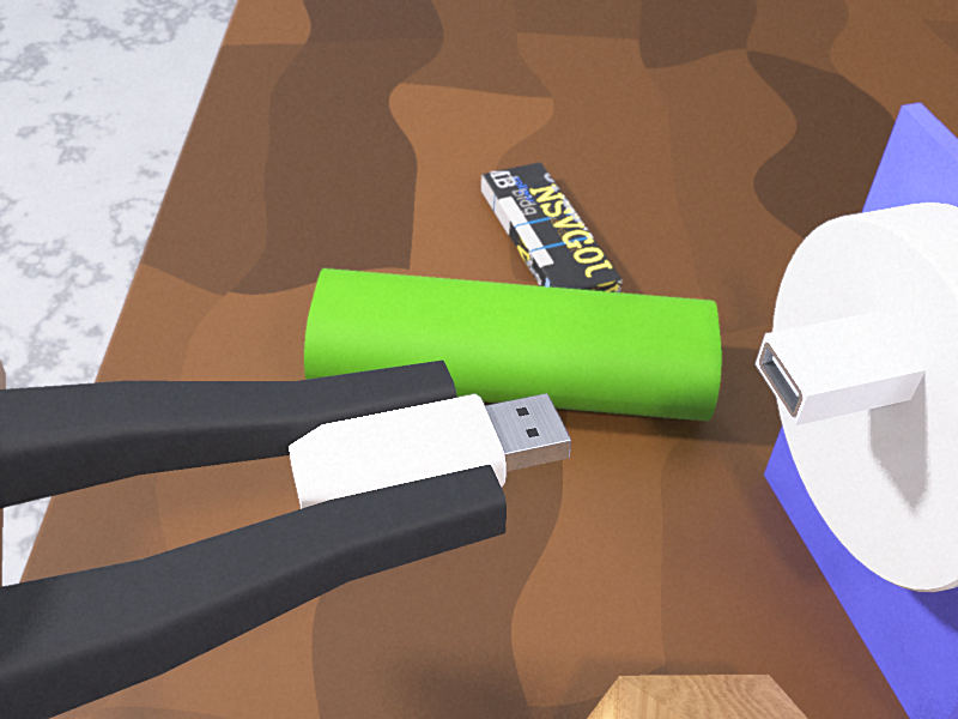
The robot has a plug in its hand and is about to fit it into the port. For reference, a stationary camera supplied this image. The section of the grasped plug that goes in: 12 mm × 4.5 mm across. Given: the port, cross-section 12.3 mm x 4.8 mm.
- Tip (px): (558, 425)
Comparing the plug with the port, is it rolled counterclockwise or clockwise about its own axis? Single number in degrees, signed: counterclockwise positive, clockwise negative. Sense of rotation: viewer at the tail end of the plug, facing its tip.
6
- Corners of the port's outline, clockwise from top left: (767, 346), (800, 395), (793, 413), (761, 364)
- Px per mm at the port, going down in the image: 5.6
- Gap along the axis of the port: 4.24 cm
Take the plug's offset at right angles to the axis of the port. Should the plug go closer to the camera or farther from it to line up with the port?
Farther
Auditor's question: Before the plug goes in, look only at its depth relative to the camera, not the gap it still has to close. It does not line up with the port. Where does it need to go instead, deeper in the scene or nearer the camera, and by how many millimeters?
Deeper in the scene, 0.7 mm
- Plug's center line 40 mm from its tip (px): (326, 473)
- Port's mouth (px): (780, 379)
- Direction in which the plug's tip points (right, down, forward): [0.96, -0.18, 0.21]
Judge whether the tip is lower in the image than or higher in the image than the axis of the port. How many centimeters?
Higher, 0.03 cm
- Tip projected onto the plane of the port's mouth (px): (781, 377)
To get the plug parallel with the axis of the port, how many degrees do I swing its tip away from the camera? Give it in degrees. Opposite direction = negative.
1
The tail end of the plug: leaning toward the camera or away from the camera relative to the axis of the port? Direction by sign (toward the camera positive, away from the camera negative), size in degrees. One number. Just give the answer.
-1
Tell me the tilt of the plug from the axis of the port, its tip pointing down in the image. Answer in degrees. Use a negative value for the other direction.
0
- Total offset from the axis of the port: 0.07 cm
